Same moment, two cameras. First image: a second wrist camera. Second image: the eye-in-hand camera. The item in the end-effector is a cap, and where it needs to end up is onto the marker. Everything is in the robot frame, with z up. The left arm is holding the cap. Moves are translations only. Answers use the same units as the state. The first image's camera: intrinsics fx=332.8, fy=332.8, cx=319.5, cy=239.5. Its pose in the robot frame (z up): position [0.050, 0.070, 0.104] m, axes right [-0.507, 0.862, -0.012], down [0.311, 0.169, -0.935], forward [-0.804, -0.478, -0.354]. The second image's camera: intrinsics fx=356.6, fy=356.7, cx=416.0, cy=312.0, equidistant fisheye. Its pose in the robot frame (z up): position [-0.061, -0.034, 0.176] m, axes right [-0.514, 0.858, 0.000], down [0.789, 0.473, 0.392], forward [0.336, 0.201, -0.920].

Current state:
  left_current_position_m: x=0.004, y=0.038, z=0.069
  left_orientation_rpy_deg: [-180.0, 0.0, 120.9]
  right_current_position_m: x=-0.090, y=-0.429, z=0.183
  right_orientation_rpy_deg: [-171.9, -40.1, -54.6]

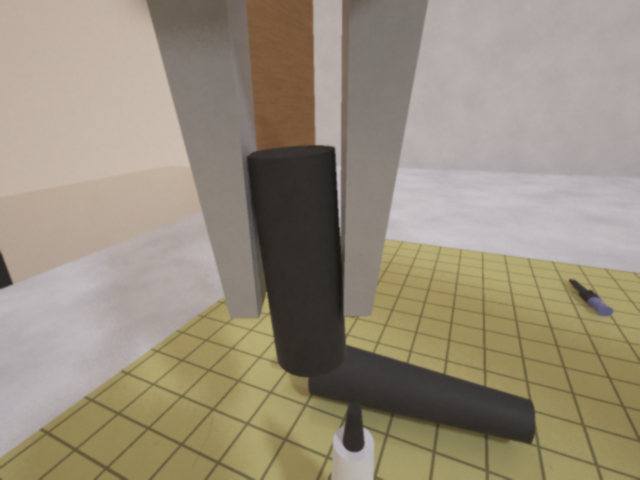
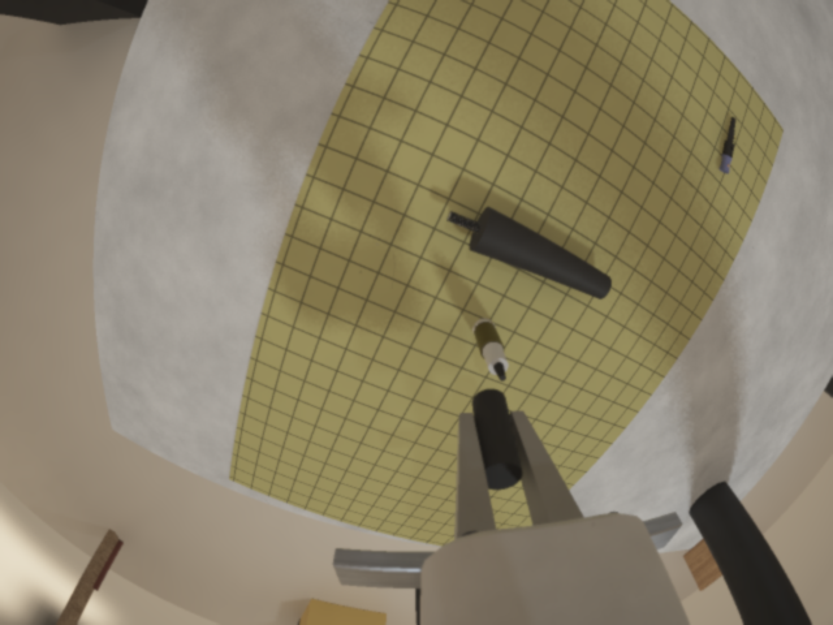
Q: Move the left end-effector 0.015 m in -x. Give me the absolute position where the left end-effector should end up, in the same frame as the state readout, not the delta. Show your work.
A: Now at x=0.004, y=0.038, z=0.069
Move by x=-0.015, y=0.000, z=0.000
x: 0.004 - 0.015 = -0.011
y: 0.038 + 0.000 = 0.038
z: 0.069 + 0.000 = 0.069
Answer: x=-0.011, y=0.038, z=0.069
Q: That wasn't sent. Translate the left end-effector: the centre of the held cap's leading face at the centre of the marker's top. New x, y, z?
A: x=-0.001, y=0.046, z=0.052
